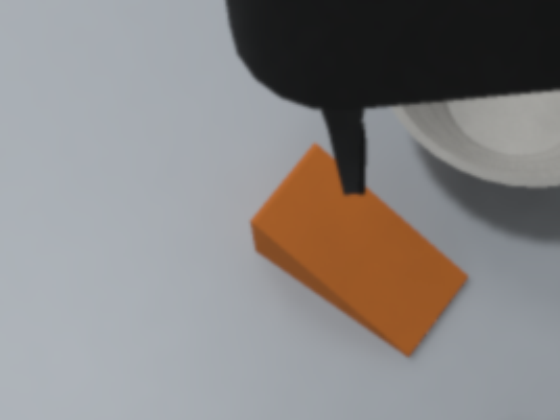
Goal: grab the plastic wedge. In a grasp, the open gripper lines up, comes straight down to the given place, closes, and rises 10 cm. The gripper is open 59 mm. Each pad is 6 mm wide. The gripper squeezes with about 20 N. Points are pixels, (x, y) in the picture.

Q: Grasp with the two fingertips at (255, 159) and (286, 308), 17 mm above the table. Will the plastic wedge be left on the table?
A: Yes.
